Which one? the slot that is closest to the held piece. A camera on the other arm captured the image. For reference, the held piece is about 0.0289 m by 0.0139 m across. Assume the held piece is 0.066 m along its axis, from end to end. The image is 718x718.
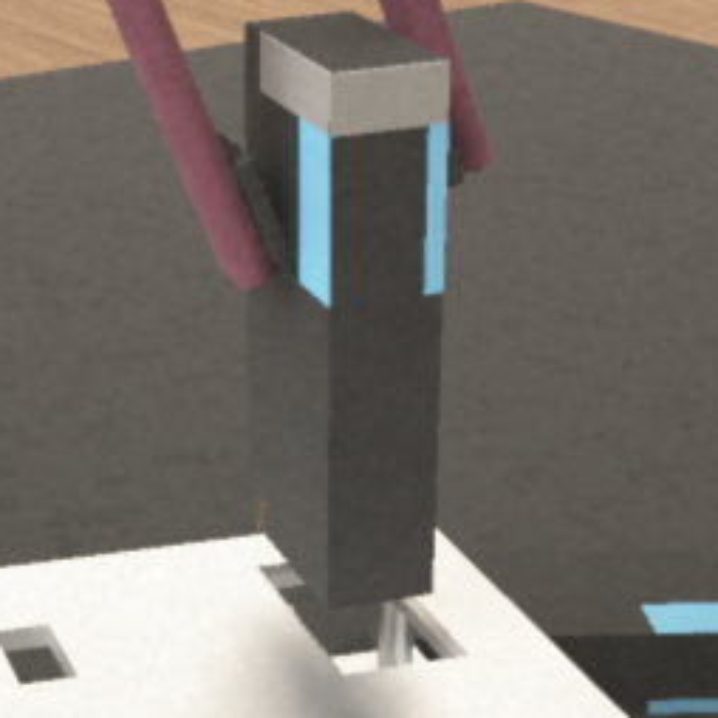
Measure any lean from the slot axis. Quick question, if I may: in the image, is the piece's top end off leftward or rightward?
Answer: It is off 1.8° leftward.

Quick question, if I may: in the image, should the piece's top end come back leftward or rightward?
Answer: It should come back 1.8° rightward.

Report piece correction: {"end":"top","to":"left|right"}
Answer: {"end":"top","to":"right"}

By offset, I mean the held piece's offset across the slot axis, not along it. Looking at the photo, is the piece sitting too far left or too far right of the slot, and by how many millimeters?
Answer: Too far left, 3 mm

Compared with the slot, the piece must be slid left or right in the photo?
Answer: Right

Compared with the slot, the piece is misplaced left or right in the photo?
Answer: Left
